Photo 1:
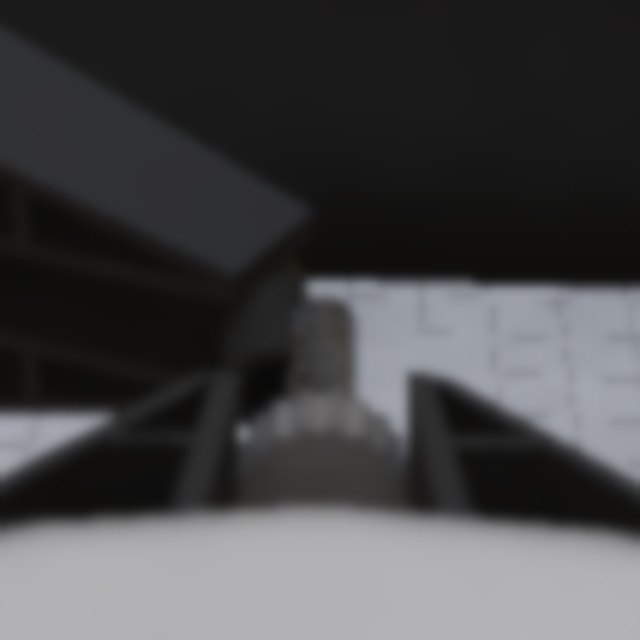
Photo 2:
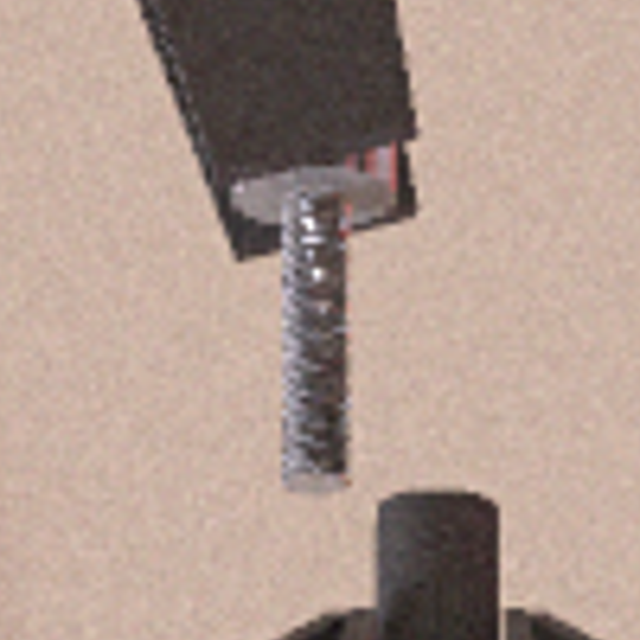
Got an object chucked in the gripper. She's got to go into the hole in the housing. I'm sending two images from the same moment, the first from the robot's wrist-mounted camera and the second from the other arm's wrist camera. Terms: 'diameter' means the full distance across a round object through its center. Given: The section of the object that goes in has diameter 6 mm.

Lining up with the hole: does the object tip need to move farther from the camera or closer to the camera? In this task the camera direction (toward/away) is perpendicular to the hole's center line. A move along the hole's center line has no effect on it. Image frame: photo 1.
Farther
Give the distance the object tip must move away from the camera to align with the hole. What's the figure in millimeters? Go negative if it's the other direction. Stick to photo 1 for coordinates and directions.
+9.3
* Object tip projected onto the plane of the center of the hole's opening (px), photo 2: (315, 527)
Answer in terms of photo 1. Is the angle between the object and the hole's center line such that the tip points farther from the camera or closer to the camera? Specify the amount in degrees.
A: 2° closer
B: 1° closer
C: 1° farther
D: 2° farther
D
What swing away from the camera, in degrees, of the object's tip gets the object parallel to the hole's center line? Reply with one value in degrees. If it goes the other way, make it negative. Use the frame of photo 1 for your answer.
-2
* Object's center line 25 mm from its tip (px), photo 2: (315, 208)
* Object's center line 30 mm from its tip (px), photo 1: (322, 492)
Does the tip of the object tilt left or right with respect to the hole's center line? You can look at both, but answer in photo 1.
Right
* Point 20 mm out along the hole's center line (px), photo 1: (290, 507)
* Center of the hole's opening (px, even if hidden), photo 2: (437, 510)
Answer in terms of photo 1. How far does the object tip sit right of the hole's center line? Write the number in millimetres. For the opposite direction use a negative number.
+5.8
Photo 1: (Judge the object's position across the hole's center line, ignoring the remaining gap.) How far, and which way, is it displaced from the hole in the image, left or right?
5.8 mm right
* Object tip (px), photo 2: (316, 486)
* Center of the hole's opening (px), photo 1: (275, 393)
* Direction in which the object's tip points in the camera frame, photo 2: [0.02, 0.97, -0.26]
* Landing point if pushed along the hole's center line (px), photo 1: (321, 303)
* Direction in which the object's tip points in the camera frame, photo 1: [0.00, -0.47, 0.88]
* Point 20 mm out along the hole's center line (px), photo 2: (438, 286)
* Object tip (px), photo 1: (324, 321)
